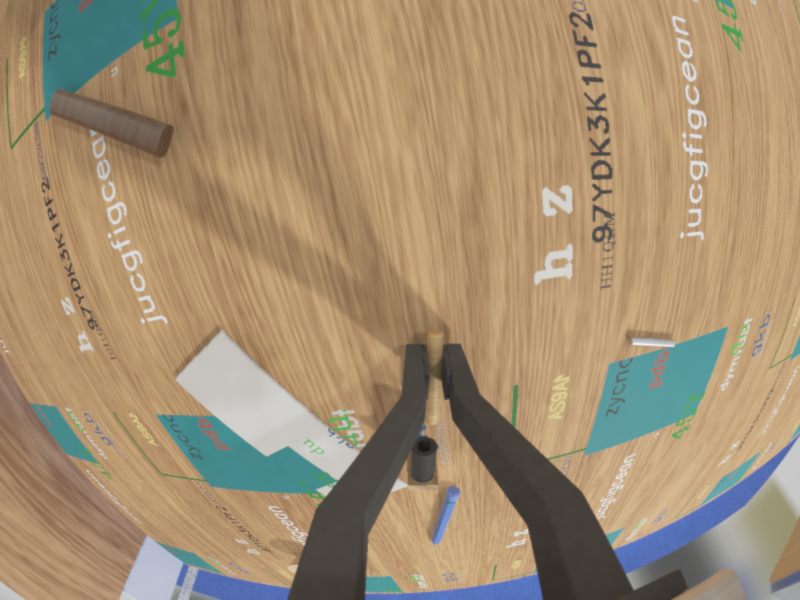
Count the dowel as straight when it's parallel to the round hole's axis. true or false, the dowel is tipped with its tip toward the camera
true
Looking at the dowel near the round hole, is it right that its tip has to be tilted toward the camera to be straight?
No
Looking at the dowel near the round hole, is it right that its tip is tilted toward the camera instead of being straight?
Yes
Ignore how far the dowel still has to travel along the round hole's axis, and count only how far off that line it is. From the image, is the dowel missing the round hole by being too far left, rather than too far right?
No
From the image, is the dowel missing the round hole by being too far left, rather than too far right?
No
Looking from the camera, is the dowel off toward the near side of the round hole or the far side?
Far side
